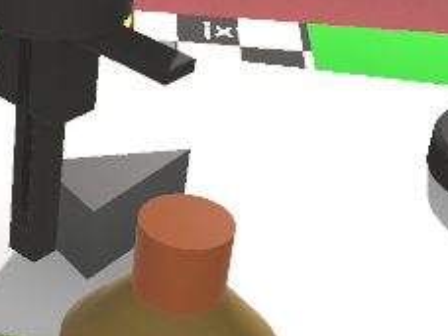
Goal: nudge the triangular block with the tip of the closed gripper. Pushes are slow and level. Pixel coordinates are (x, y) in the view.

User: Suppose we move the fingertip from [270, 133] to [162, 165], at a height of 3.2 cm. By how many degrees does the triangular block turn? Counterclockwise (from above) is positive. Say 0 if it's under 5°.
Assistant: 0
